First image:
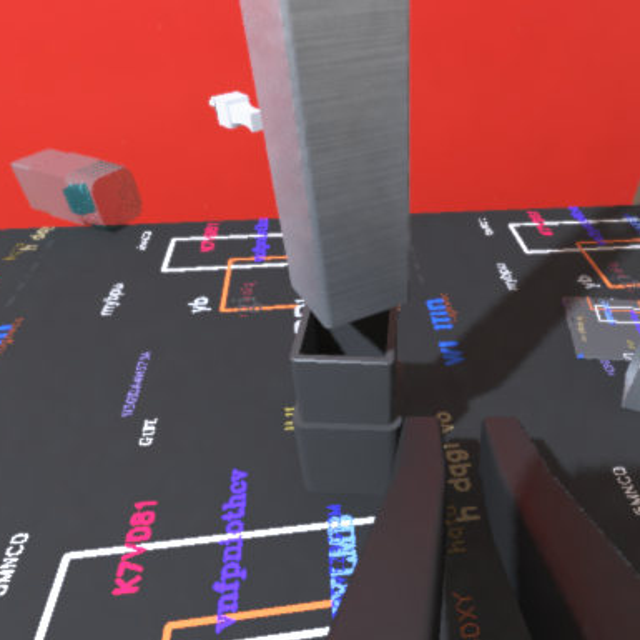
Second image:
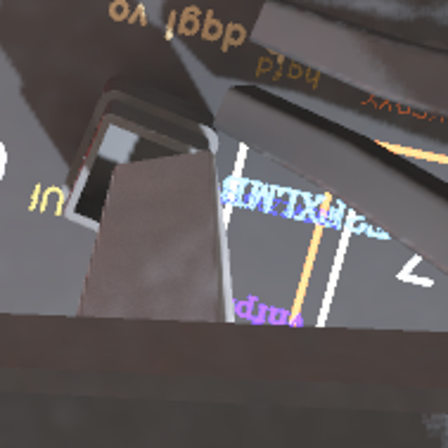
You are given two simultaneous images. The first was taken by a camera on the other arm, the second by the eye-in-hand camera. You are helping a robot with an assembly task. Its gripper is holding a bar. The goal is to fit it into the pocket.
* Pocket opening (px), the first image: (346, 329)
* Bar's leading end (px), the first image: (349, 291)
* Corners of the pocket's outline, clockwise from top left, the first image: (311, 304), (390, 307), (385, 357), (298, 354)
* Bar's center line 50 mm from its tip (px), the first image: (323, 8)
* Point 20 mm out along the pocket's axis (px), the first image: (341, 256)
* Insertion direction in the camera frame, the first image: [-0.03, 0.71, 0.70]
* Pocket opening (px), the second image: (136, 186)
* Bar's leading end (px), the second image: (170, 206)
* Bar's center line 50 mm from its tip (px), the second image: (165, 282)
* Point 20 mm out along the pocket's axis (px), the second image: (133, 208)
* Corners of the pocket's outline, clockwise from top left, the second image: (110, 123), (201, 161), (162, 248), (72, 212)
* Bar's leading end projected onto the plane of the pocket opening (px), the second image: (170, 189)
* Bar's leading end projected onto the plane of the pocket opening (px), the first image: (353, 347)

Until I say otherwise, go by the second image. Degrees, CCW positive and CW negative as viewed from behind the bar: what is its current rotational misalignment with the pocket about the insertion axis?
32.1°

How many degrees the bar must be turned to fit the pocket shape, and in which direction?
32.1° clockwise

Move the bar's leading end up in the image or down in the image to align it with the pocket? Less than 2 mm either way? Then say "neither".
neither

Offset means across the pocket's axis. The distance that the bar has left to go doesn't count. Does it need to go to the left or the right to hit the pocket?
left

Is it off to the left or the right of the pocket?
right

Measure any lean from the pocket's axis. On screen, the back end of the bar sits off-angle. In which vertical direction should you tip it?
Up

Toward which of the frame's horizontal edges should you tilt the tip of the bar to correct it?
Toward the bottom edge

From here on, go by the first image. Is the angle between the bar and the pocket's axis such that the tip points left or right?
Right

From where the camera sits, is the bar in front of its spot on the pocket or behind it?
in front

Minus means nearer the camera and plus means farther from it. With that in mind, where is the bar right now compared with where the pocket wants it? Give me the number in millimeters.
-7.1 mm
